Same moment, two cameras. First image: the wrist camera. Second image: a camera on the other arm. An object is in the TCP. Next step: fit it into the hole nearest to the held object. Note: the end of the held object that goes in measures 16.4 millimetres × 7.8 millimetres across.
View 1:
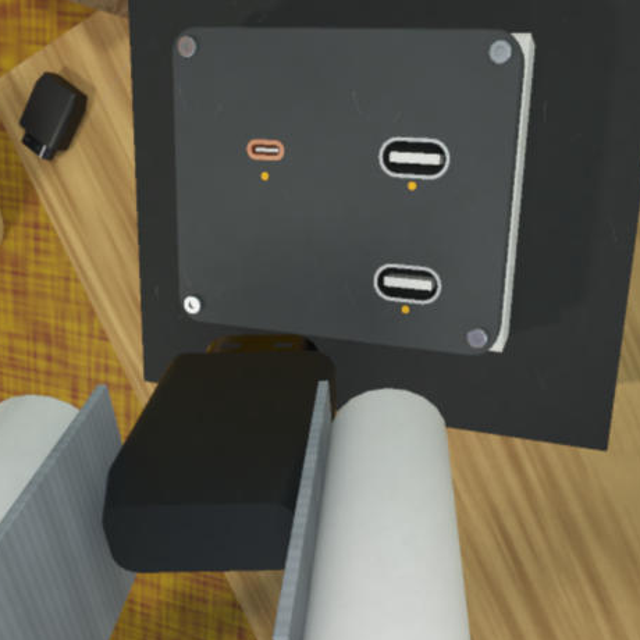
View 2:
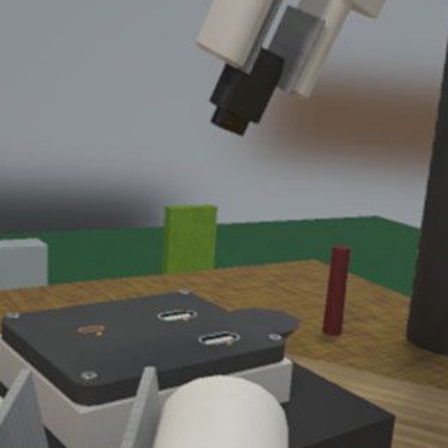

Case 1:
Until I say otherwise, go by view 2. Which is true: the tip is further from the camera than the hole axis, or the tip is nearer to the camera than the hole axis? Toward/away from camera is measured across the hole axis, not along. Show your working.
View 2: tip at (226,129), hole at (219,338)
View 1: tip at (263,357), hole at (407,283)
Let g be the gap along the axis, d the offset away from view 2's camera, and s the offset to the right in view 2
s ≈ -2.6 mm
In view 2 it looks 82.5 mm out along the axis: 0.94 g + 0.35 d = 82.5
In view 1 it looks 23.0 mm out along the axis: 0.3 g - 0.93 d - 0.23 s = 23.0
Solving: g = 86.4 mm, d = 3.8 mm
Answer: Further

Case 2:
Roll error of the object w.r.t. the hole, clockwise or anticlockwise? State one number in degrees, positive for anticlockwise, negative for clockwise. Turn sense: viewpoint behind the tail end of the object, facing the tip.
+2

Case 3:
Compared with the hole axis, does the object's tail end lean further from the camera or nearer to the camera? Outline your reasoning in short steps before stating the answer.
If it were straight, the object would be seen about 86° from end-on
It's seen about 84° from end-on
Its tail end leans 86 - 84 = 2° nearer to the camera, so its tip points further from the camera
Answer: Nearer

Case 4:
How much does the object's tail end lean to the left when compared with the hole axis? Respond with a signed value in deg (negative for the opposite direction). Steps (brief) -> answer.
Tip at (226,129)
30 mm back along its center line: (259,58)
If it were straight, that would be at (231,50)
The difference has a component of 28.0 px to the right
At about 2.6 px/mm, that's 28.0 / 2.6 = 10.8 mm
Its tail end leans asin(10.8 / 30) = 21° that way, so its tip points to the left
Answer: -21
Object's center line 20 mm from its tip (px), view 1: (234,446)
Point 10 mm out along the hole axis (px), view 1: (397,290)
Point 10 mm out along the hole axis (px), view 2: (220,315)
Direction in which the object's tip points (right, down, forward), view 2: [-0.44, 0.86, 0.25]
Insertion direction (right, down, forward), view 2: [-0.09, 0.96, 0.27]
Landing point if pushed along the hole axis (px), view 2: (213,334)
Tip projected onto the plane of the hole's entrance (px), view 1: (408,266)
